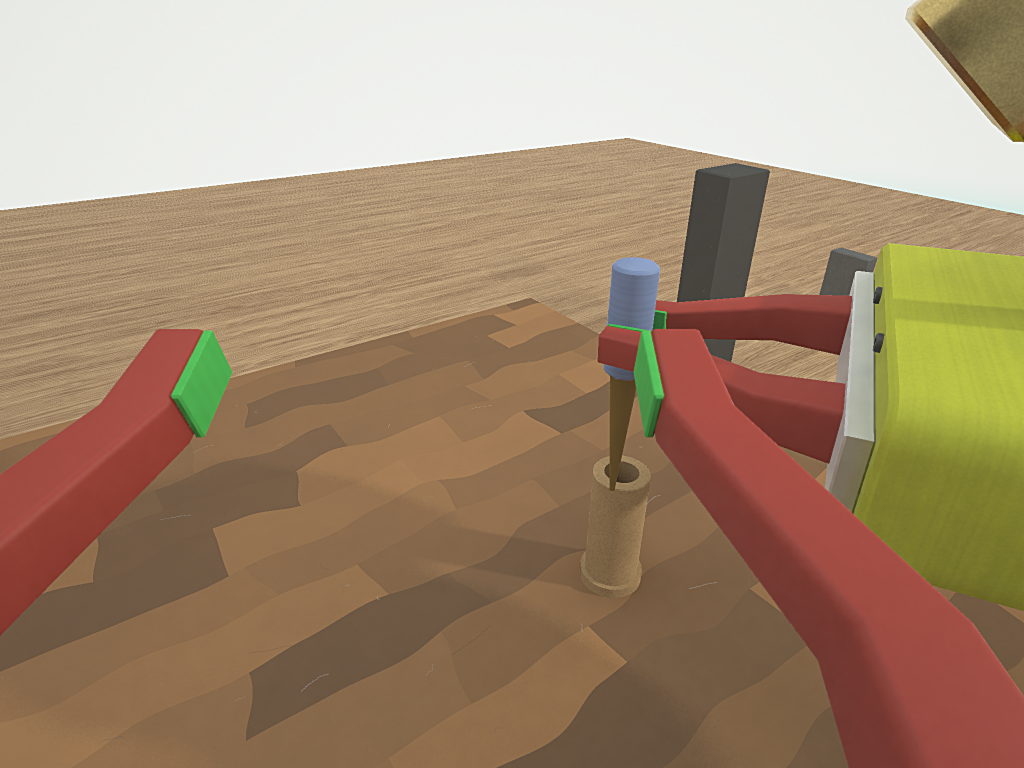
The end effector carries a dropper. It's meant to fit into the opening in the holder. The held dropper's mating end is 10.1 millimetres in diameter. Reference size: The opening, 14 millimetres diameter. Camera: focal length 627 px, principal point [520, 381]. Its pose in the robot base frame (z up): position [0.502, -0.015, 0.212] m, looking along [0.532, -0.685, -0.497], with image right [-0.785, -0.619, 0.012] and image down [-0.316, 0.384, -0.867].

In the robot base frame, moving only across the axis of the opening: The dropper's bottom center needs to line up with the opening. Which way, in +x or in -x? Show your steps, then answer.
Move right ≈ 3.0 mm, along [-0.89, -0.45, 0.00]
Move away from the camera ≈ 15.0 mm, along [0.45, -0.89, 0.00]
x: 3.0 × -0.89 + 15.0 × 0.45 = 4.1 mm
=> +x
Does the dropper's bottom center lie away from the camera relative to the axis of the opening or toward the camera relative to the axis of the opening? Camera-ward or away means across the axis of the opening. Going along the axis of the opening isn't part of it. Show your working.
Bottom at [612, 489], opening at [621, 471]
Gap along the axis ≈ 2.6 mm
Pushed straight in, it lands at [611, 494]
Its miss has a component of 24.1 px toward the camera
Scale that way ≈ 1.61 px/mm
Offset = 24.1 / 1.61 = 15.0 mm
=> toward
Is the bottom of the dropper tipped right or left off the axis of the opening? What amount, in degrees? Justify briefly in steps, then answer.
Bottom at [612, 489]
50 mm back along its center line: [624, 373]
If it were straight, that would be at [624, 373]
The difference has a component of 0.0 px left
At about 3.0 px/mm, that's 0.0 / 3.0 = 0.0 mm
Its back end leans asin(0.0 / 50) = 0° that way
=> 0°
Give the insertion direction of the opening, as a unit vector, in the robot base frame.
[0.00, 0.00, -1.00]
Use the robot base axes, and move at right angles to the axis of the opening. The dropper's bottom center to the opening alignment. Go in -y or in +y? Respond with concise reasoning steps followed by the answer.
Move right ≈ 3.0 mm, along [-0.89, -0.45, 0.00]
Move away from the camera ≈ 15.0 mm, along [0.45, -0.89, 0.00]
y: 3.0 × -0.45 + 15.0 × -0.89 = -14.7 mm
=> -y
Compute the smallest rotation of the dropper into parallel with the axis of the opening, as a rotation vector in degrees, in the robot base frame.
[0, 0, 0]
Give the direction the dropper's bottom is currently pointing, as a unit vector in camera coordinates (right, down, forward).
[-0.01, 0.87, 0.50]
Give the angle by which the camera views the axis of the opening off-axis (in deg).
53
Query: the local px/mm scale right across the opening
2.5
